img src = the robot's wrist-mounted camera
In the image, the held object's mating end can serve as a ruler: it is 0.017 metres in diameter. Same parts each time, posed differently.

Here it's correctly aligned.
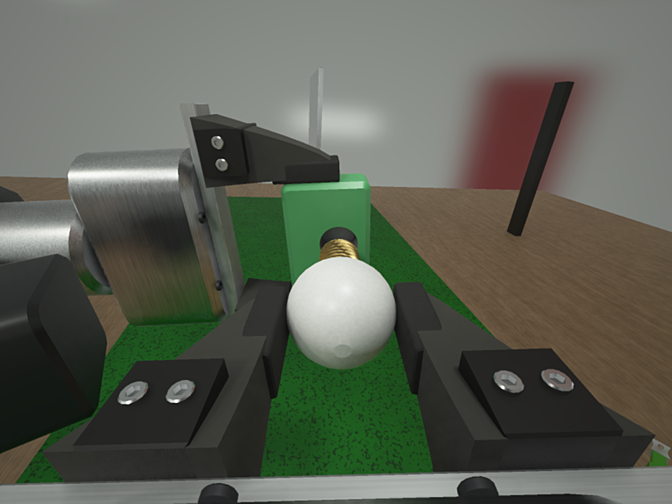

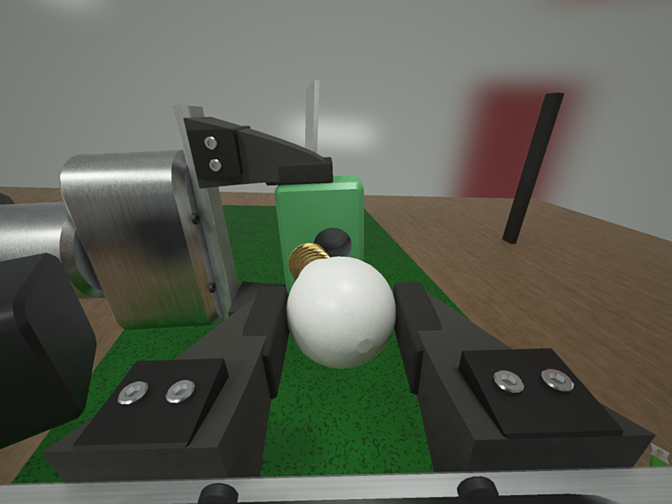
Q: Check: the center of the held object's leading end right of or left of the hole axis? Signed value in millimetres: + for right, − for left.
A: -10.7
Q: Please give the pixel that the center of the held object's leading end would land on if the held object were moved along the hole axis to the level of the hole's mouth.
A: (309,247)
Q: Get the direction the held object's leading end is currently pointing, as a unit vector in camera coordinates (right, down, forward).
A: [-0.37, -0.40, 0.84]

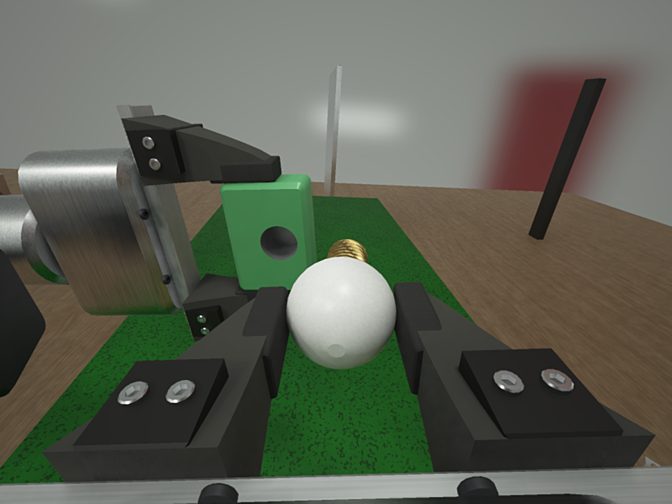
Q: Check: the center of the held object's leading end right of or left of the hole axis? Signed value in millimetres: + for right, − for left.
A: 30.9
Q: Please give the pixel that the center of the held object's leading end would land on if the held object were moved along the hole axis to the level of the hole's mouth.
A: (348,244)
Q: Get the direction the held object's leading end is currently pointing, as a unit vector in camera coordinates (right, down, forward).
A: [0.09, -0.45, 0.89]

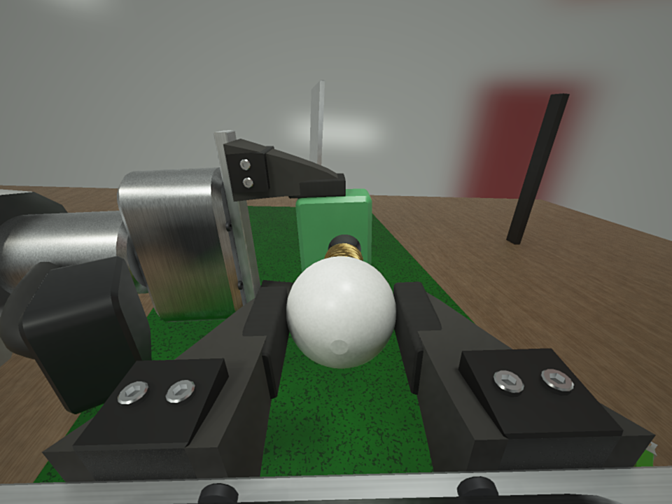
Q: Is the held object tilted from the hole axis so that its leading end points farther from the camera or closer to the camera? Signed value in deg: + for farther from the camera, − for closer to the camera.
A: 2
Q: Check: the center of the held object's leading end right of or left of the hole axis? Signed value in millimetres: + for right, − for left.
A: -0.8
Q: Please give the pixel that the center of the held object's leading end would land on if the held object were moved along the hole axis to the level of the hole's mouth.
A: (341,234)
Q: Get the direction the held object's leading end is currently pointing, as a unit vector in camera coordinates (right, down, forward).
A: [0.04, -0.39, 0.92]

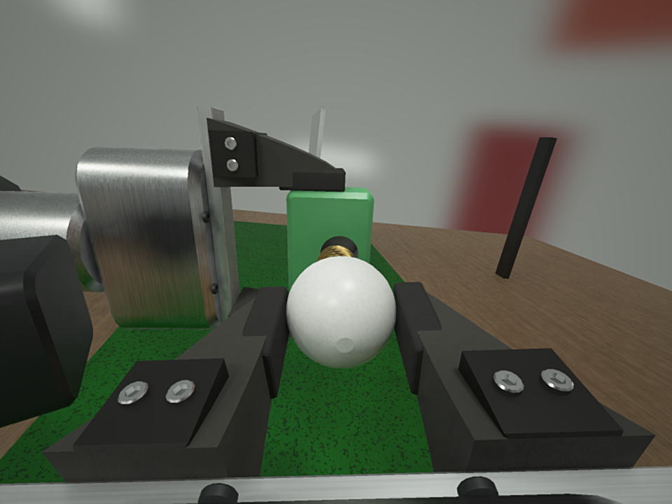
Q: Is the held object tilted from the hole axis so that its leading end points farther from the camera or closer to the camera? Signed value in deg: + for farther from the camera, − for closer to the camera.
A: -1
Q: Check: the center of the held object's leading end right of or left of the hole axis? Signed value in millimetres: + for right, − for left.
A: -1.7
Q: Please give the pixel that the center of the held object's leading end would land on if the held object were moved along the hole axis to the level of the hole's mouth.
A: (335,254)
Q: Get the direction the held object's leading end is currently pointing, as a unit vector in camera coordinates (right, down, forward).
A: [-0.04, -0.36, 0.93]

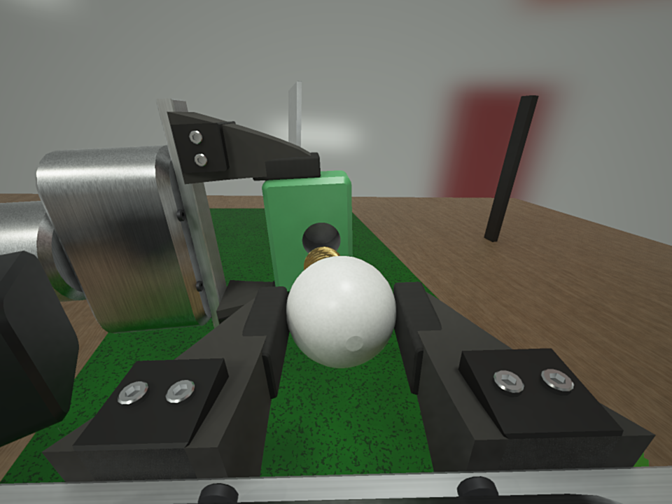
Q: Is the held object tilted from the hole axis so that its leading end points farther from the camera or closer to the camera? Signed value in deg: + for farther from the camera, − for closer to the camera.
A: 4
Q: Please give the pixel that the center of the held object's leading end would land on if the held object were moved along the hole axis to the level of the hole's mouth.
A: (321,251)
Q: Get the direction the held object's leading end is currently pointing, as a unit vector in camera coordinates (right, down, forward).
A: [-0.19, -0.34, 0.92]
